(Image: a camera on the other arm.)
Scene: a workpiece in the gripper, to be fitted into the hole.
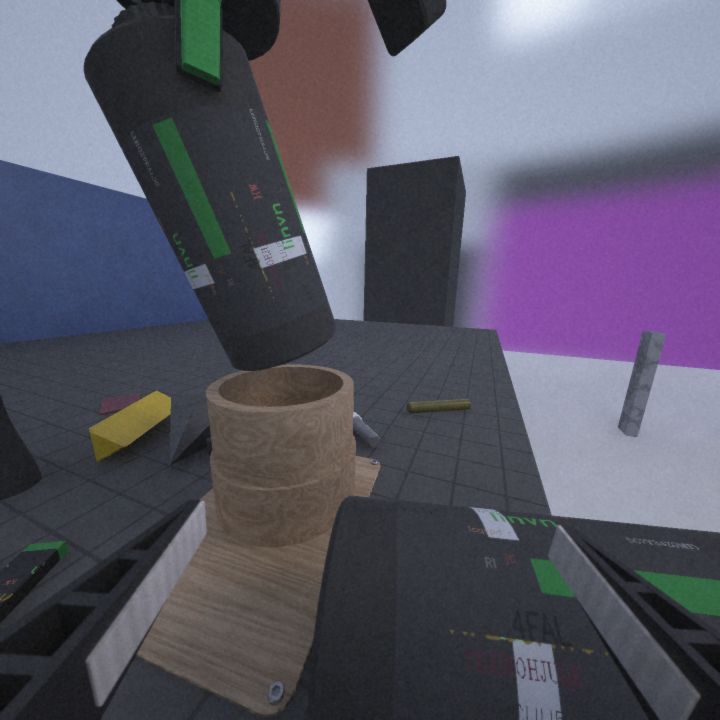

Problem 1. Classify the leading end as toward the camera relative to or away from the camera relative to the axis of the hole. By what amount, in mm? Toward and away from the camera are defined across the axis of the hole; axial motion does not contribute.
away, 5.2 mm

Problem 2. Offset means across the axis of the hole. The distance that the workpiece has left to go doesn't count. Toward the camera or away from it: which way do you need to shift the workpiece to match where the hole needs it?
Toward

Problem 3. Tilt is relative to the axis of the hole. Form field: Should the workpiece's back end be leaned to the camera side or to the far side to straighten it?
The back end should be leaned 5° to the far side.

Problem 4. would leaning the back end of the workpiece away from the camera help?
yes

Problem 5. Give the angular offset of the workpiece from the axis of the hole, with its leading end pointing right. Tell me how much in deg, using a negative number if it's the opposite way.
19

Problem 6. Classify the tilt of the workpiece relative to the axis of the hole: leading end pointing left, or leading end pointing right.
right

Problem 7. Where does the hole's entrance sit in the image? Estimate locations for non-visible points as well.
(284, 382)

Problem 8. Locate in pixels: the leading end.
(286, 345)

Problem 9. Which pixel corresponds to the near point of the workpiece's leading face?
(289, 362)

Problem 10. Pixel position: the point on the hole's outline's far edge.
(283, 367)

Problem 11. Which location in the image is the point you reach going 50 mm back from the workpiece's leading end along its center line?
(252, 263)

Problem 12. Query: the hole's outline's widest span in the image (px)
125 px

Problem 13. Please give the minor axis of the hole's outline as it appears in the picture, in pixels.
39 px

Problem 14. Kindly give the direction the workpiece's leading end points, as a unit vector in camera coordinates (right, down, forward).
[0.28, 0.88, 0.39]

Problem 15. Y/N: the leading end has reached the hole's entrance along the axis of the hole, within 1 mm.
no

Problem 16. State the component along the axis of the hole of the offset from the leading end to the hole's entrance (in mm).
21.9 mm

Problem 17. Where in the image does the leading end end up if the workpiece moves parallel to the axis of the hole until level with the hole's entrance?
(288, 380)

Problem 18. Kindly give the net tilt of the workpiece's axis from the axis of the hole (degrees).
20°
